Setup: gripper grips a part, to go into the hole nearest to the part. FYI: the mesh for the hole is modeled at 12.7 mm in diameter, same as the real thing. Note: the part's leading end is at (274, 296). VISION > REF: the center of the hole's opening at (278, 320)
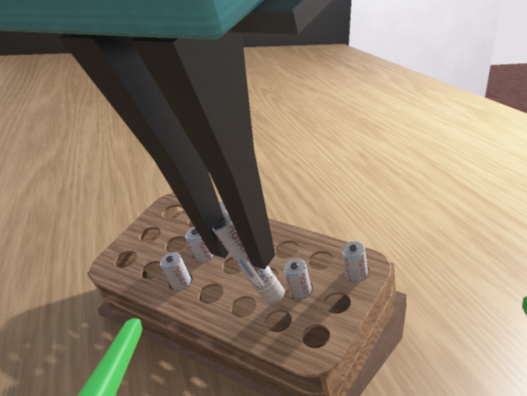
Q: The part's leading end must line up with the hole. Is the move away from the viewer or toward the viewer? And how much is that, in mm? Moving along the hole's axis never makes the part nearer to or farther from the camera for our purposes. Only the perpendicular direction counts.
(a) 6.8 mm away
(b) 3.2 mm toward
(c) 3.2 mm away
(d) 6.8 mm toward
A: b
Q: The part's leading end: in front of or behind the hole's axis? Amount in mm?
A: 3.2 mm behind
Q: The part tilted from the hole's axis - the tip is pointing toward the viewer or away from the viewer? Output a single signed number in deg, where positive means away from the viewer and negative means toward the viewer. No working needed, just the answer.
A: -15
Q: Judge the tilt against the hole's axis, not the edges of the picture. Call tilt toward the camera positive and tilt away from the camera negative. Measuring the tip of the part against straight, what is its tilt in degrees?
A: +15°
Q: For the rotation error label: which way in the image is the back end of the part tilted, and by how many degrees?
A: Left, 14°
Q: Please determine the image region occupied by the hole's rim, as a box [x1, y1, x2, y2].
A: [264, 309, 291, 332]
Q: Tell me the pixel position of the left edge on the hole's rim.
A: (265, 325)
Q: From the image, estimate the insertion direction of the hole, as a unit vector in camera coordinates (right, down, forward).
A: [0.17, 0.71, 0.69]
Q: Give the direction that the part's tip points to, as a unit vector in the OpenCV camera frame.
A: [0.46, 0.75, 0.47]
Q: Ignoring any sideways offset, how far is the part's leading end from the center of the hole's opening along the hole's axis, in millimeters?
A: 13.1 mm
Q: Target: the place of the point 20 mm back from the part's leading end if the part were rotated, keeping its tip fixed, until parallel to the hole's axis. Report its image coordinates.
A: (265, 267)
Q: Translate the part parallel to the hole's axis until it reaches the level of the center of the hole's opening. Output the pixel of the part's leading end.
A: (280, 314)
